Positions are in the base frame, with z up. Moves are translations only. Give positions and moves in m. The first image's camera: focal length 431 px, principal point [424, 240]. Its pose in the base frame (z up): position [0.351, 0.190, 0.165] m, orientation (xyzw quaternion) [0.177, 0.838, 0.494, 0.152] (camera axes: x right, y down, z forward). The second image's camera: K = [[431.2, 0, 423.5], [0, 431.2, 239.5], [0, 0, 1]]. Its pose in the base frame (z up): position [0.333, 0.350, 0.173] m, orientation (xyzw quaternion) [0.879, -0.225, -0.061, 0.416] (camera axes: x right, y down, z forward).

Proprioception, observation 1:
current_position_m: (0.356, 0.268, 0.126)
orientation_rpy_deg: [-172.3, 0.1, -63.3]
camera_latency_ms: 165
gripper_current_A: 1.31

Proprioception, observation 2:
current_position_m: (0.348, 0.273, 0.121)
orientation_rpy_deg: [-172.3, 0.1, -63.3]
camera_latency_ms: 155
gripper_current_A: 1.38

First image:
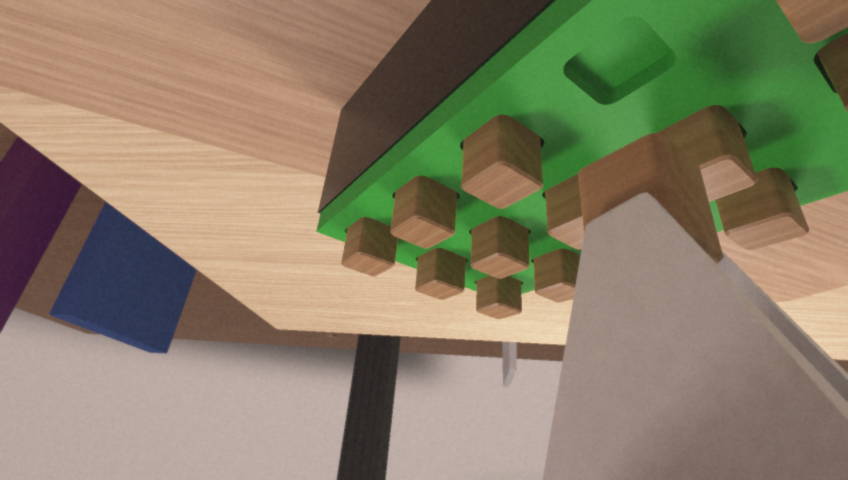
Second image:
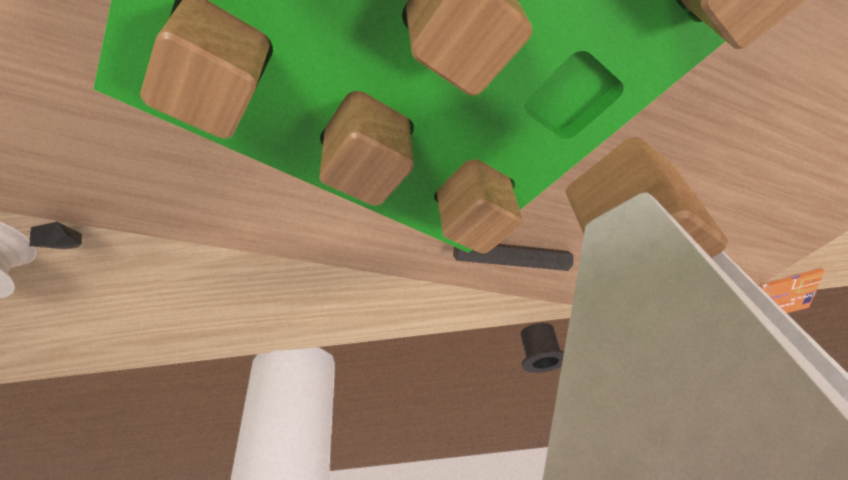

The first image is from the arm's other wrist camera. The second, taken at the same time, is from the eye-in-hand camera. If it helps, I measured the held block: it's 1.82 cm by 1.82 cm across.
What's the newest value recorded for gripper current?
1.38 A

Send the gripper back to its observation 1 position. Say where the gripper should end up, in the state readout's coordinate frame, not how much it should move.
(0.356, 0.268, 0.126)

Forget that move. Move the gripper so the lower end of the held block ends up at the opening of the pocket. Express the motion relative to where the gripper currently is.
(0.000, 0.000, -0.032)

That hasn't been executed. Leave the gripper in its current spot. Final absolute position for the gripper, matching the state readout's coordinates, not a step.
(0.348, 0.273, 0.121)
